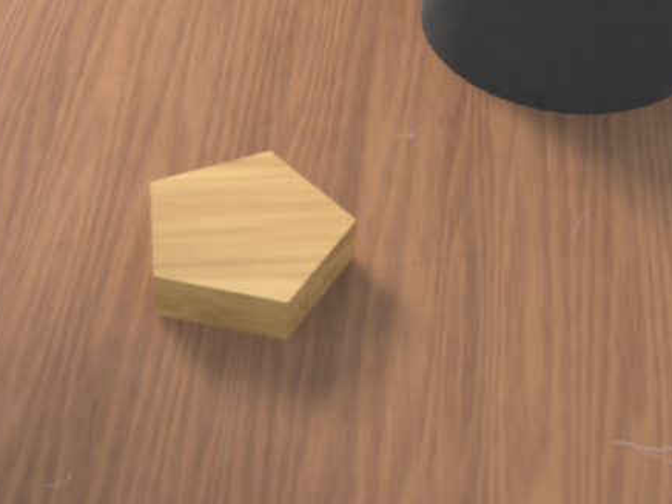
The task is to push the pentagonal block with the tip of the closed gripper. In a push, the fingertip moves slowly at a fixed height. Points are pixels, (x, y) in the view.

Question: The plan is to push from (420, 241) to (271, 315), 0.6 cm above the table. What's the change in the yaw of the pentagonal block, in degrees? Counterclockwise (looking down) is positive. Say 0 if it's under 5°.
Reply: -55
